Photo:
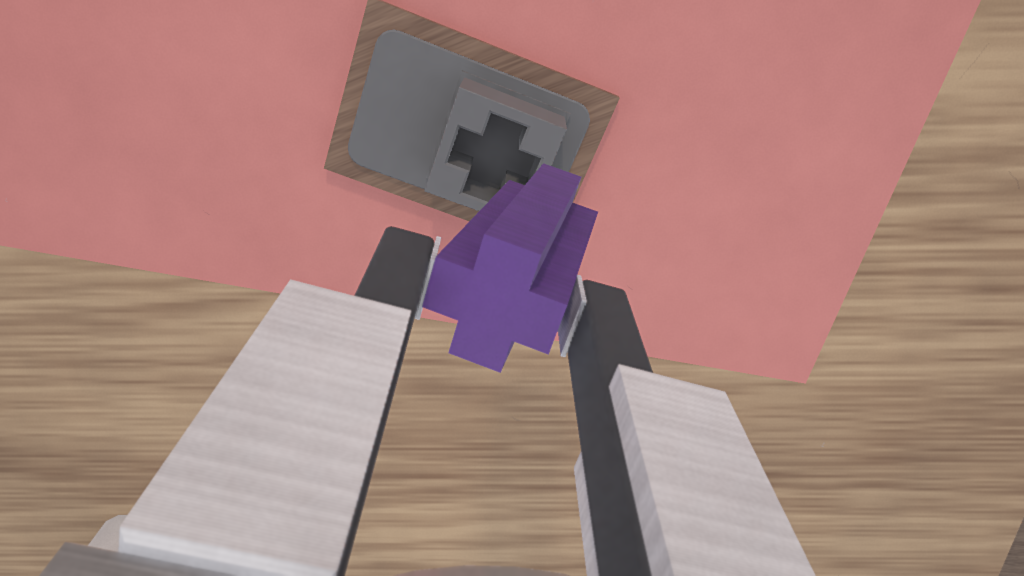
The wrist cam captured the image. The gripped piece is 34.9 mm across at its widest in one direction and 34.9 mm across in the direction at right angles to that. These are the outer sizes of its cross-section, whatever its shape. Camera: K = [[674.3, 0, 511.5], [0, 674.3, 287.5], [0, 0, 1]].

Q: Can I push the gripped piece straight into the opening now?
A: Not yet. Swing the gripped piece's rear end 11° to the right and 4° away from the viewer, pivoting on its tip. Turn it 4° clockwise, as seen from its rear end. Move the gripped piece 22 mm to the left and 8 mm toward the viewer. Then guide it straight in.
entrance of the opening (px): x=493, y=161
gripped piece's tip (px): x=547, y=213
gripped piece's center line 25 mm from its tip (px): x=536, y=233
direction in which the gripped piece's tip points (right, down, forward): [0.20, -0.36, 0.91]
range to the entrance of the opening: 28.7 cm
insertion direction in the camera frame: [0.02, -0.44, 0.90]
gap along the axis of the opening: 38 mm
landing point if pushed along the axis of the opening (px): x=545, y=182
